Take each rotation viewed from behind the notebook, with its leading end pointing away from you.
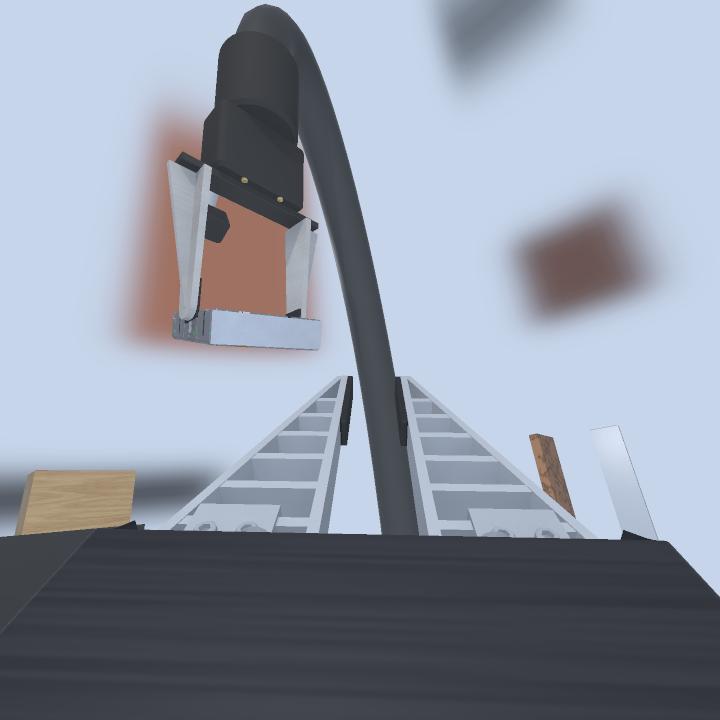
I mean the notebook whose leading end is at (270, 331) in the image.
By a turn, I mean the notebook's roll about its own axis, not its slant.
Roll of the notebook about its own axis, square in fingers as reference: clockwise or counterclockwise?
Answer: Clockwise
